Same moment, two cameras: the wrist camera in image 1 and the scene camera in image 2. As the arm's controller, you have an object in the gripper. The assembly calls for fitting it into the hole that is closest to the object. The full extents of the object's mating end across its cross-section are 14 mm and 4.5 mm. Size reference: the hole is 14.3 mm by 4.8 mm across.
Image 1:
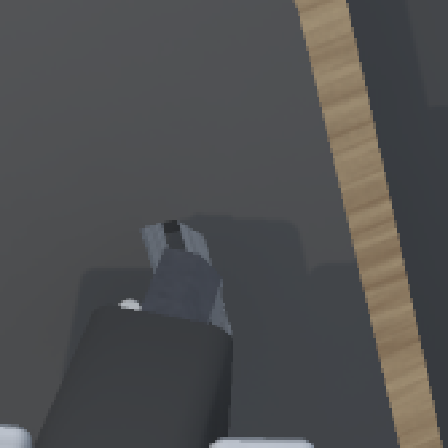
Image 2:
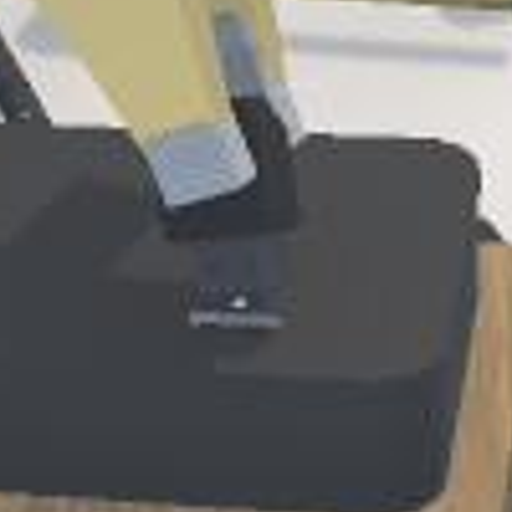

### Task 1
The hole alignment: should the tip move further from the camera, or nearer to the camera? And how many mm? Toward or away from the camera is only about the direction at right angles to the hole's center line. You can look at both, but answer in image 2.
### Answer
0.0 mm

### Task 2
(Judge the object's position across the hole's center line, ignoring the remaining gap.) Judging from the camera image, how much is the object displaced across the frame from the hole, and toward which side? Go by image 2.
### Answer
1.2 mm toward the right

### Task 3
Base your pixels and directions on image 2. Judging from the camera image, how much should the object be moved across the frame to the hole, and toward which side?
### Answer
1.2 mm toward the left

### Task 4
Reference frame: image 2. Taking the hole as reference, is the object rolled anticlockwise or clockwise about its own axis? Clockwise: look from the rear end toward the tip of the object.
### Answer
Clockwise

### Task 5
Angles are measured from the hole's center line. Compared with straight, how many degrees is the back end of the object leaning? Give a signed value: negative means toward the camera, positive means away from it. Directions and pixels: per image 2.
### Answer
+26°

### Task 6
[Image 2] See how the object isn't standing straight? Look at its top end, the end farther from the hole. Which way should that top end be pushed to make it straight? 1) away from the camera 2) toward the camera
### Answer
2

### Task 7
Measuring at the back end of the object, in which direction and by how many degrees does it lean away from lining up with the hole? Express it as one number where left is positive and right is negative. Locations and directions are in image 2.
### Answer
+6°

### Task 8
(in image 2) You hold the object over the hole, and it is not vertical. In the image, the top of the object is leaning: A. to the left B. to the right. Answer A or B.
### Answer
A
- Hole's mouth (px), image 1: (190, 293)
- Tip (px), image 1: (192, 313)
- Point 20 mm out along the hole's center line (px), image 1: (228, 431)
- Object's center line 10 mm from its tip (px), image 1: (160, 407)
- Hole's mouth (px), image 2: (234, 322)
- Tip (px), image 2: (241, 293)
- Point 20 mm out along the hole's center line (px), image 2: (230, 208)
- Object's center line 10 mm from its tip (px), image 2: (232, 228)
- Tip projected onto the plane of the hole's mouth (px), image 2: (242, 322)
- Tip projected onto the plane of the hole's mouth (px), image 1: (184, 282)

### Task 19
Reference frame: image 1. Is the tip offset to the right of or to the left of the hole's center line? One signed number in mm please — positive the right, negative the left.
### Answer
-0.2

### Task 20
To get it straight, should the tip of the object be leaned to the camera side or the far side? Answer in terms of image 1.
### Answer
Lean it 12° to the far side.

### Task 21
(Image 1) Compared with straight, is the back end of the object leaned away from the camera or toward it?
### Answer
Away from the camera
